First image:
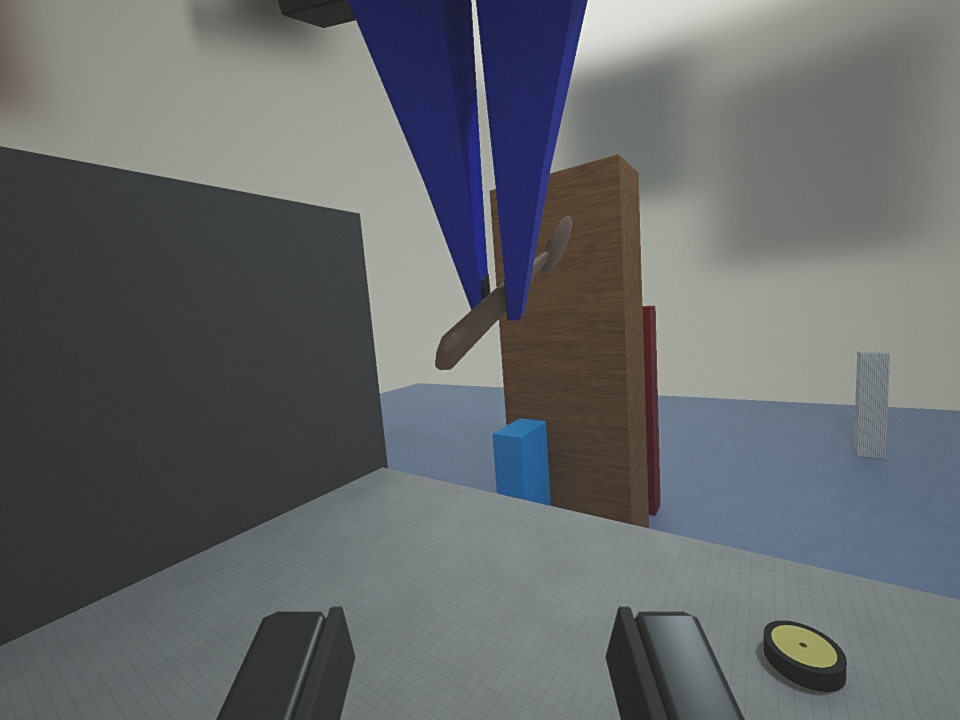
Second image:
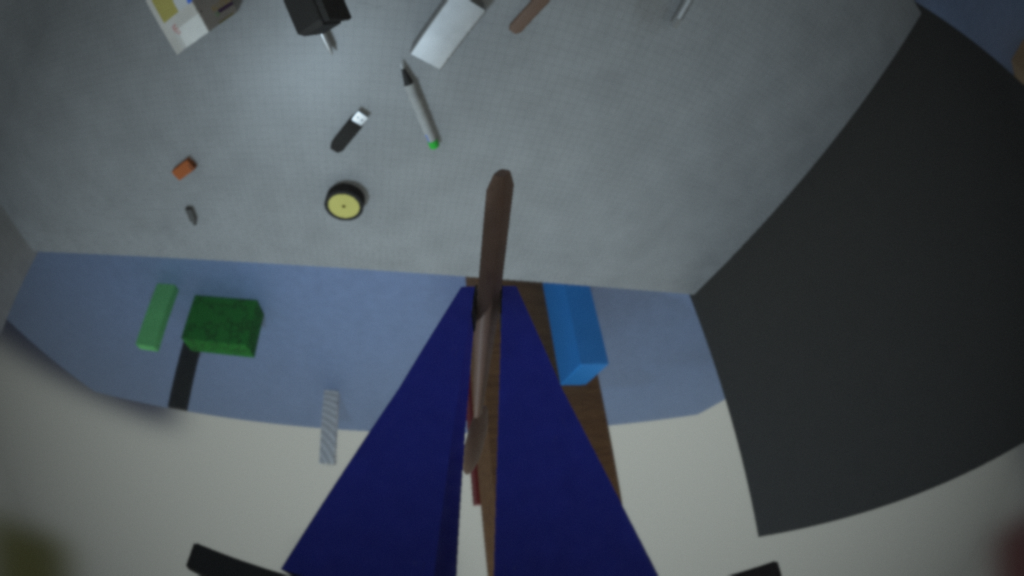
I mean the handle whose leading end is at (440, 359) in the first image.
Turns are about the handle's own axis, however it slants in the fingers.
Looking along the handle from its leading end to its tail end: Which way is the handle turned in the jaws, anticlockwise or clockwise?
clockwise
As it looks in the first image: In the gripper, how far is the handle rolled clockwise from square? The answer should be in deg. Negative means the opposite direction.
+17
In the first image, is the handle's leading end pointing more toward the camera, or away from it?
toward
